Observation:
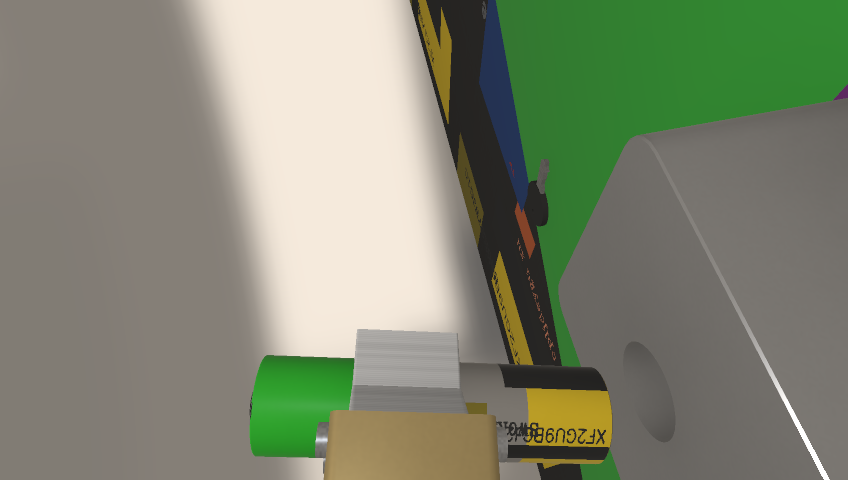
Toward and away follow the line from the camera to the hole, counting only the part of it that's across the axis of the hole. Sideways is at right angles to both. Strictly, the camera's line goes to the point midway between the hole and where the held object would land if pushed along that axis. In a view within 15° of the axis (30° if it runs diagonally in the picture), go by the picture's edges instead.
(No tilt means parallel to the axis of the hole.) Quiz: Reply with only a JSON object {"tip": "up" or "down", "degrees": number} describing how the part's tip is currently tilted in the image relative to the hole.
{"tip": "down", "degrees": 13}
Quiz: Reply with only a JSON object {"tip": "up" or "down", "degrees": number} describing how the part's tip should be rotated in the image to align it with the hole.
{"tip": "up", "degrees": 13}
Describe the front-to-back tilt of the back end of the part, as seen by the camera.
Leaning toward the camera
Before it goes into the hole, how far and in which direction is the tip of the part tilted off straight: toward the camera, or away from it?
5° away from the camera
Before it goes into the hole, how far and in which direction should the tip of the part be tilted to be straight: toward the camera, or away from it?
5° toward the camera
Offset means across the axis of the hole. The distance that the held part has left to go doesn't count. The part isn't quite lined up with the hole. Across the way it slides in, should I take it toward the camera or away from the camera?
away
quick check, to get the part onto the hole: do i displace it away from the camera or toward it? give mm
away from the camera, 1.7 mm
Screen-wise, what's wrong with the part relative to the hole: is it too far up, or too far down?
It's too far down on the screen.
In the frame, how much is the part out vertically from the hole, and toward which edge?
2.3 mm, toward the bottom edge
